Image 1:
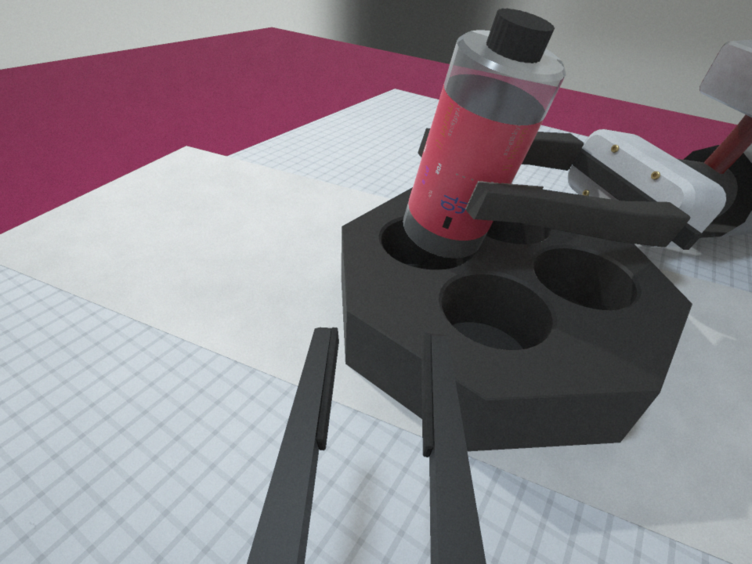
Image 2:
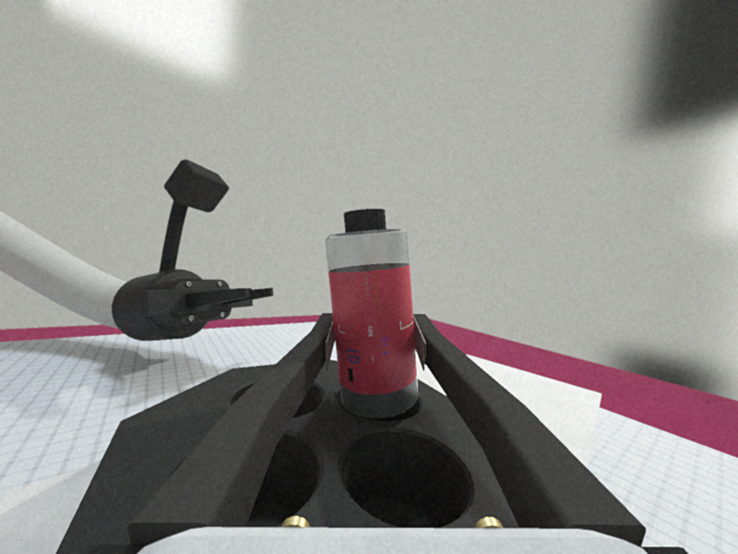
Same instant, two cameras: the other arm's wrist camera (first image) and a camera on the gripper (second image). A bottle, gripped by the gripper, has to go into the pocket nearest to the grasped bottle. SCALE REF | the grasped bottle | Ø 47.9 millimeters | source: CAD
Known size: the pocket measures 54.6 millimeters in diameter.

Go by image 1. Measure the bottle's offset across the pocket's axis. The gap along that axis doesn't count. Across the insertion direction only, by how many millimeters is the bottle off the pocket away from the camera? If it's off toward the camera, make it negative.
+4.9 mm
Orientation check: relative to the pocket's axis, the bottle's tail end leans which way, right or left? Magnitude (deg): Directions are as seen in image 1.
right, 9 deg
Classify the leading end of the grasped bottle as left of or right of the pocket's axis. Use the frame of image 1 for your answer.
right
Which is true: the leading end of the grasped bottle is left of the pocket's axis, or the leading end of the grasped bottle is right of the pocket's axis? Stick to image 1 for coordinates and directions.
right
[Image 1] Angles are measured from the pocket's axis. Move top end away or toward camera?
away
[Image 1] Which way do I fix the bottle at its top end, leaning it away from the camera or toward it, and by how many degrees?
Away from the camera, 6°
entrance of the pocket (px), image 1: (427,239)
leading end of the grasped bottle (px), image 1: (441,231)
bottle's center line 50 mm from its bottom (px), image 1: (471,157)
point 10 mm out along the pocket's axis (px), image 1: (429,225)
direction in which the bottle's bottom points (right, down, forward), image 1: [-0.19, 0.66, 0.72]
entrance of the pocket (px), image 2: (378,396)
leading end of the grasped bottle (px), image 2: (379,396)
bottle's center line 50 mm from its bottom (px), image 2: (373,318)
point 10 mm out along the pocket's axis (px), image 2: (379,381)
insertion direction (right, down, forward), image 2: [-0.09, 1.00, 0.04]
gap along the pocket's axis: 4.2 mm
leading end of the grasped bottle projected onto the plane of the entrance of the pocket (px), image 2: (379,403)
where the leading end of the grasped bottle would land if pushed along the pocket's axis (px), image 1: (440,237)
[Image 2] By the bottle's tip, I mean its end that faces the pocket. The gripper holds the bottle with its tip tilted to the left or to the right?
The tip is tilted to the right.
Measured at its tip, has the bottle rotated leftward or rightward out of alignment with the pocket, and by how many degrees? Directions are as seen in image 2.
Rightward, 9°
